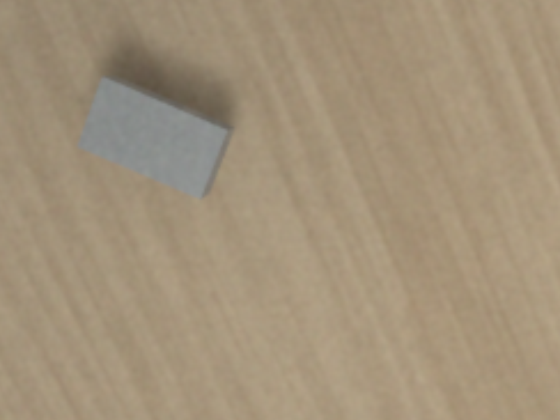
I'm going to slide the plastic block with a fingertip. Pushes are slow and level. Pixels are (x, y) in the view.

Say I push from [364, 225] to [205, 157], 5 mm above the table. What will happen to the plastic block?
It slides along with almost no turn.
